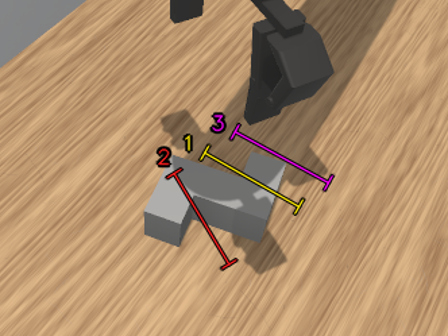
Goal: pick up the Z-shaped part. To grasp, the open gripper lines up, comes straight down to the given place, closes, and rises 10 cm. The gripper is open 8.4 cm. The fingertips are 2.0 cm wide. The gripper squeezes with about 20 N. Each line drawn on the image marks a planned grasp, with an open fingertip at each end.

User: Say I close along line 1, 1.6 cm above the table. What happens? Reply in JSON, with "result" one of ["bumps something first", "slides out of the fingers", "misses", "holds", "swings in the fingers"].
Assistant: {"result": "holds"}
